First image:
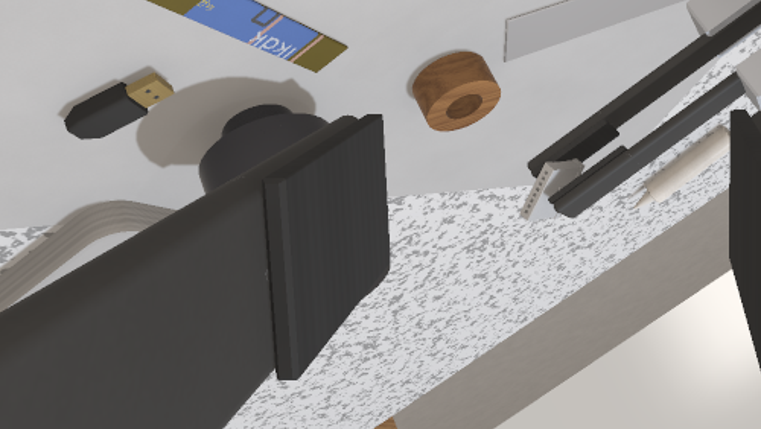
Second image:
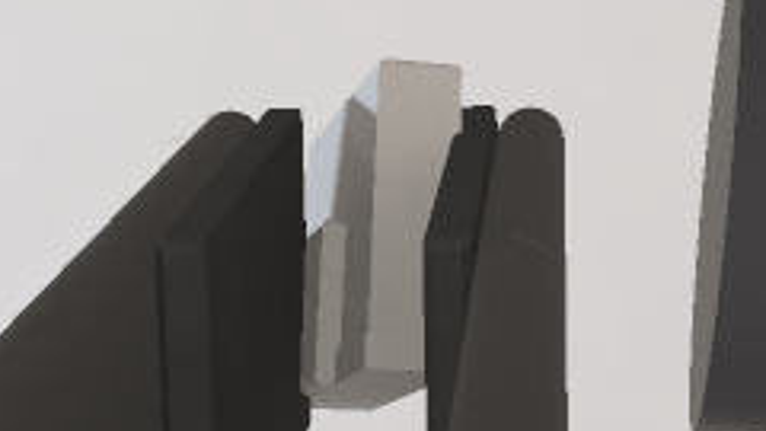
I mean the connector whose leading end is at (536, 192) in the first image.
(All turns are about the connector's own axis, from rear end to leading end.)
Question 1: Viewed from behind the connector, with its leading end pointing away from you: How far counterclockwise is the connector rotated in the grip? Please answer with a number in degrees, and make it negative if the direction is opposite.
-17.7
